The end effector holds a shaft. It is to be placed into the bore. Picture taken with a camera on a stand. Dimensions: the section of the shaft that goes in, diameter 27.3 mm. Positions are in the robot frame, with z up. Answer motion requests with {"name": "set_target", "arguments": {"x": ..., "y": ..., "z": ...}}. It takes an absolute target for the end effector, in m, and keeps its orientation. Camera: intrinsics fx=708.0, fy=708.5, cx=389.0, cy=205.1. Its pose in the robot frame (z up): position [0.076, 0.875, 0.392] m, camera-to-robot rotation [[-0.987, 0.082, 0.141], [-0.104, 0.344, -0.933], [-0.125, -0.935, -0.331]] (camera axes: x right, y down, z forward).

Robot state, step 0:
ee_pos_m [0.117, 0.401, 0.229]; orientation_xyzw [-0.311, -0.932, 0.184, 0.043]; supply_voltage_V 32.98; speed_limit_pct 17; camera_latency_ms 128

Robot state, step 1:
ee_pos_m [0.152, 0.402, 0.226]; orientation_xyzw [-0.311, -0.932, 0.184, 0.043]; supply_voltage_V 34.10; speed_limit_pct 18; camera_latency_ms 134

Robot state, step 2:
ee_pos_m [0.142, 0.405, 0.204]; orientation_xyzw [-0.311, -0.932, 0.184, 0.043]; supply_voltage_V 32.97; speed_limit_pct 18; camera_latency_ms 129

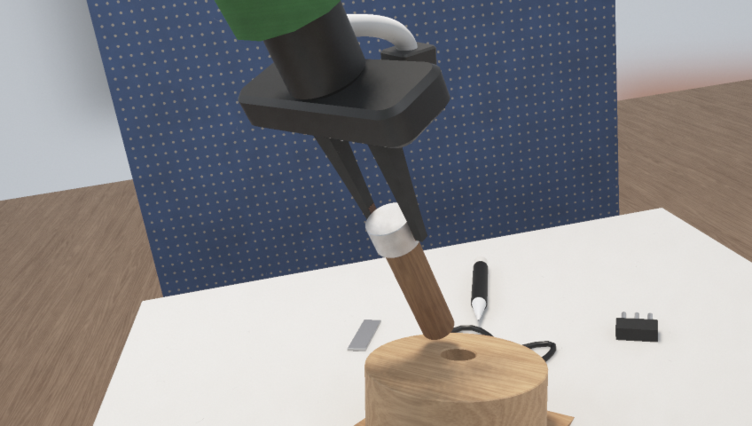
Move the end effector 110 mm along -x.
{"name": "set_target", "arguments": {"x": 0.032, "y": 0.405, "z": 0.204}}
